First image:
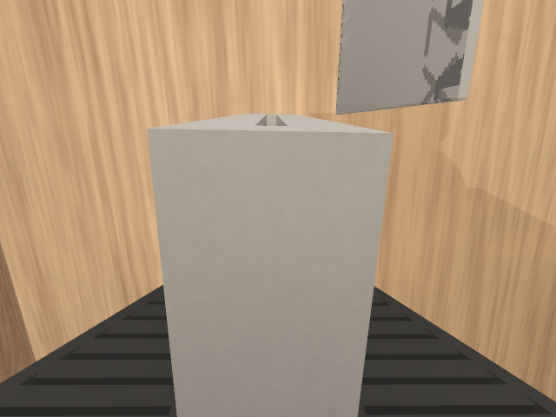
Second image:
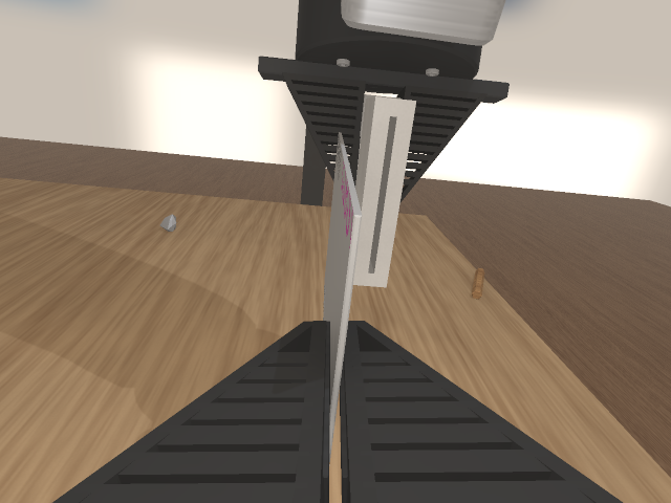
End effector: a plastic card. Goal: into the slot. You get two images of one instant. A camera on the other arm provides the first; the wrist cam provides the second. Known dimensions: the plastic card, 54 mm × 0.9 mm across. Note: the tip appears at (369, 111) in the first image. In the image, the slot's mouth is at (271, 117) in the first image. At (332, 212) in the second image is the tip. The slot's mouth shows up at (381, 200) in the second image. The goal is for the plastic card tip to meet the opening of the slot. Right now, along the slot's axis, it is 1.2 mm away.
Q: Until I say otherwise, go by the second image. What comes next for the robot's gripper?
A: Tilt the plastic card's rear end 2° toward the top of the picture, pivoting on its tip. Move the plastic card 17.2 mm right and 3.9 mm toward the top of the picture. Then push it straight in.
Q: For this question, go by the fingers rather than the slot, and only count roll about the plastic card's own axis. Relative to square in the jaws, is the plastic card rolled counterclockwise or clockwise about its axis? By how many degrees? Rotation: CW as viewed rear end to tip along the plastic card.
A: Clockwise, 6°
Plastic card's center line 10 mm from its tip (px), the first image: (375, 46)
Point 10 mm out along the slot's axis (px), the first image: (272, 44)
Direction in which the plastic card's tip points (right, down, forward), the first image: [-0.02, 0.96, 0.26]
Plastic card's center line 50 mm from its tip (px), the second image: (333, 280)
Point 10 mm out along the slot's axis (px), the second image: (385, 208)
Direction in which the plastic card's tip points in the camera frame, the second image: [-0.01, -0.40, 0.92]
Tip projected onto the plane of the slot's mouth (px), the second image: (332, 212)
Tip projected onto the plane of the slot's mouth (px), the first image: (368, 118)
